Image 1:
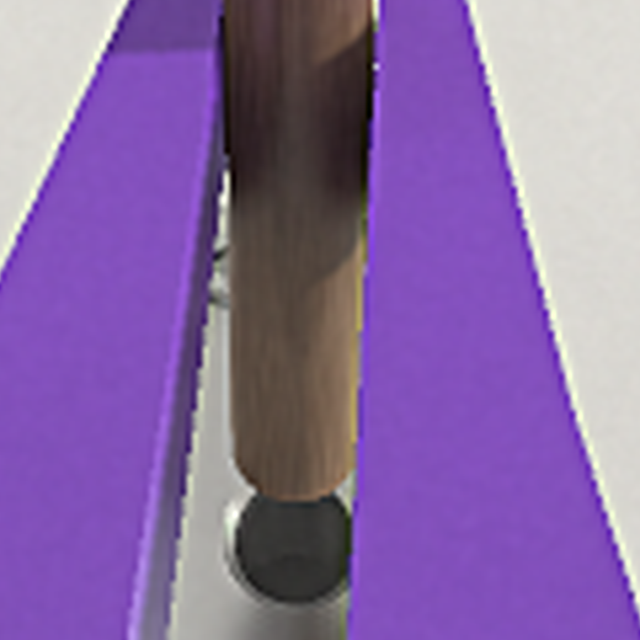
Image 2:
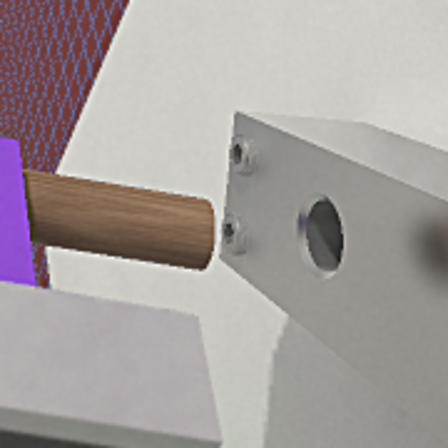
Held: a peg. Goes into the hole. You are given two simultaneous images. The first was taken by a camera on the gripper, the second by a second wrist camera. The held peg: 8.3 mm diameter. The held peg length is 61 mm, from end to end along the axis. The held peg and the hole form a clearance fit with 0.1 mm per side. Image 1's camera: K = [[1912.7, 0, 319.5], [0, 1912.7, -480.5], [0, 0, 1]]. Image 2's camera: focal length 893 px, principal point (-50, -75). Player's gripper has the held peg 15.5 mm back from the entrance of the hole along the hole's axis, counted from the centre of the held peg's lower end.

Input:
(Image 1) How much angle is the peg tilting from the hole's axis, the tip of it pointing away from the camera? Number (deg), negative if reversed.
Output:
-7
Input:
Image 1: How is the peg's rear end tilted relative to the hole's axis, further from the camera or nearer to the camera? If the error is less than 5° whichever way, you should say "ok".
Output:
further
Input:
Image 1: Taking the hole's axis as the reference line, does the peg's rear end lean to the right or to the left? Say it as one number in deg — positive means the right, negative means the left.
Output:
0
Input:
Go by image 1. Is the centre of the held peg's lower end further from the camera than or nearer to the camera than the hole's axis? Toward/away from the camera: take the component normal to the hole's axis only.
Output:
nearer
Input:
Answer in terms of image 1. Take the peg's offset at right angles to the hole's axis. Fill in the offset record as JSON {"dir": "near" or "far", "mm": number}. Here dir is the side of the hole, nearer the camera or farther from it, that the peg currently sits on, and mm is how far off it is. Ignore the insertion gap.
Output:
{"dir": "near", "mm": 1.1}
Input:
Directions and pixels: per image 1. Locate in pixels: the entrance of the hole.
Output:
(295, 534)
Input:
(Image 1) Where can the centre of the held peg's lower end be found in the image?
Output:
(295, 440)
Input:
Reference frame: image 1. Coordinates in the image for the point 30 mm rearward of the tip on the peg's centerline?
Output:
(298, 115)
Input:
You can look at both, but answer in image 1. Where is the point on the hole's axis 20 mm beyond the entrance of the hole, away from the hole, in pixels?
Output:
(298, 389)
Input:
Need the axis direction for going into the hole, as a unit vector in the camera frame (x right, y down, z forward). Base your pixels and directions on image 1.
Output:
[-0.02, 0.79, 0.62]
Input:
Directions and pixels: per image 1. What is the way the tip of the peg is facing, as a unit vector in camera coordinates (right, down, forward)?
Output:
[-0.01, 0.86, 0.52]
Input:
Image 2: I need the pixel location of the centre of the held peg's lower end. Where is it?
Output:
(202, 234)
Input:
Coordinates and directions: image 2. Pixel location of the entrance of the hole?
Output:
(319, 235)
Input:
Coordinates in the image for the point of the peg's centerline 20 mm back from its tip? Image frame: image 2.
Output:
(39, 207)
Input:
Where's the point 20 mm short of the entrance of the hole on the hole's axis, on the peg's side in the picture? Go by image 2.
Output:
(165, 224)
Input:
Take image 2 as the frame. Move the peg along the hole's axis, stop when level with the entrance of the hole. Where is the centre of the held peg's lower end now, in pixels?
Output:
(322, 242)
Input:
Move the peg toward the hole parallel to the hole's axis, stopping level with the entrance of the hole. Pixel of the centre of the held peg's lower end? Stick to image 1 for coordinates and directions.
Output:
(293, 550)
